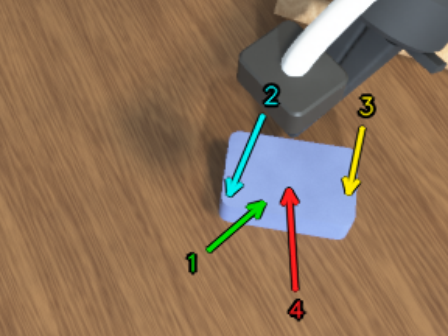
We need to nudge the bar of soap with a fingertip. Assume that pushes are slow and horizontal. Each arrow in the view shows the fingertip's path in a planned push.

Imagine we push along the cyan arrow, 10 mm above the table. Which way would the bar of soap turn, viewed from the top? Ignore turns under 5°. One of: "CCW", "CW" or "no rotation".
CCW
